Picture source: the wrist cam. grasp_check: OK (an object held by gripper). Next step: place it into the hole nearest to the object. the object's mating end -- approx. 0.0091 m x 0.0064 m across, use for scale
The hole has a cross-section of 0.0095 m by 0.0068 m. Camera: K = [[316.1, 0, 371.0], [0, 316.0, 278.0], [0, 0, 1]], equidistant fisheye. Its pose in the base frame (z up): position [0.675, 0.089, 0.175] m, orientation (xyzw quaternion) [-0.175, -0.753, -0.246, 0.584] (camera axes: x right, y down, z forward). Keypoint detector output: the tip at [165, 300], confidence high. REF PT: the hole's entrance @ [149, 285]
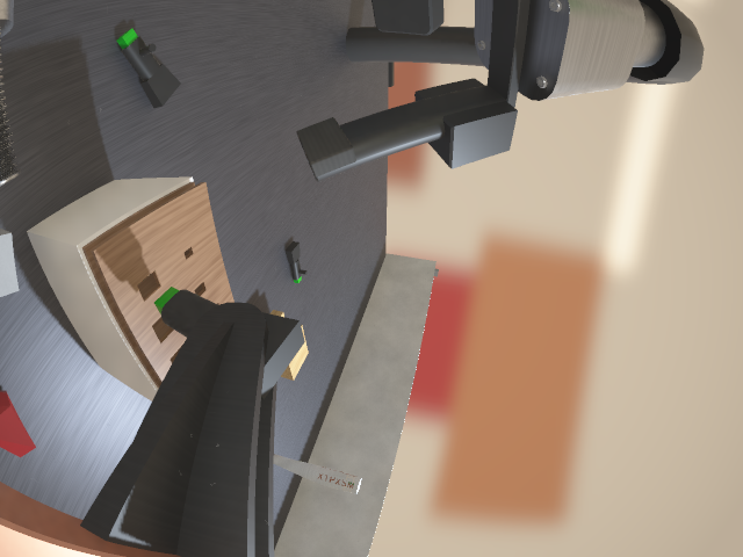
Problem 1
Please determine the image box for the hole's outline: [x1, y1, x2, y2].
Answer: [137, 270, 160, 300]

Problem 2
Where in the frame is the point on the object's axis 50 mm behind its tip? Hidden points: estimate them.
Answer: [272, 356]

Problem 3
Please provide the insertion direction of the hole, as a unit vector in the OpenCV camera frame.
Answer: [-0.97, -0.17, 0.20]

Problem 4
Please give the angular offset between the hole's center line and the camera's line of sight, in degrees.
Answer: 40 deg

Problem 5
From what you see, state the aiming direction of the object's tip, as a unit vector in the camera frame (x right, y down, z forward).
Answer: [-0.92, -0.26, 0.30]

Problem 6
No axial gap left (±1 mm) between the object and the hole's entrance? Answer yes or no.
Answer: no

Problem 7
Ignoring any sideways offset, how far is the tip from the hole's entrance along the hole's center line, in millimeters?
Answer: 8.7 mm

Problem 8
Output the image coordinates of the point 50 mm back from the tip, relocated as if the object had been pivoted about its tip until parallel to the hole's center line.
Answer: [285, 336]

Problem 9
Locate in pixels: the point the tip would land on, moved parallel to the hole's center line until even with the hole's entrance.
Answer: [151, 295]

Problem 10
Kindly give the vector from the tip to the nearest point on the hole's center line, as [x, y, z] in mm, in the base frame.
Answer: [-1.0, -4.0, 0.0]

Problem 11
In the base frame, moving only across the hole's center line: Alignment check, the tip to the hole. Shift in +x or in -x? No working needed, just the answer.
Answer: -x

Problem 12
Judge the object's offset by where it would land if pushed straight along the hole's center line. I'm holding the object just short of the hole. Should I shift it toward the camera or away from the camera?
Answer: I should shift it toward the camera.

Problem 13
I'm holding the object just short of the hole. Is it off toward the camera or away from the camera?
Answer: It's off away from the camera.

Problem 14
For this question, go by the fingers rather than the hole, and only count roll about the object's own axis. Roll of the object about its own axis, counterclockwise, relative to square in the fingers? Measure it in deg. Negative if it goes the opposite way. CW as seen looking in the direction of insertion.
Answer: 0

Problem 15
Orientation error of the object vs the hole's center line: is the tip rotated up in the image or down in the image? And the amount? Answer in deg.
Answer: up, 7 deg

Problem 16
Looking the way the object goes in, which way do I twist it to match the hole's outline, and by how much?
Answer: Clockwise, 6°

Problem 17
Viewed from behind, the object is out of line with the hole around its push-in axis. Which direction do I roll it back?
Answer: Clockwise

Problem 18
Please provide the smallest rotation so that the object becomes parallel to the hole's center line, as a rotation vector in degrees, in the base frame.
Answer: [1, -8, 0]

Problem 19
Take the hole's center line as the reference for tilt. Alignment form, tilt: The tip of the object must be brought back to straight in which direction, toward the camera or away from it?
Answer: The tip must be brought back 5° toward the camera.

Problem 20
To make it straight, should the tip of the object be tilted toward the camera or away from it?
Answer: The tip should be tilted 5° toward the camera.
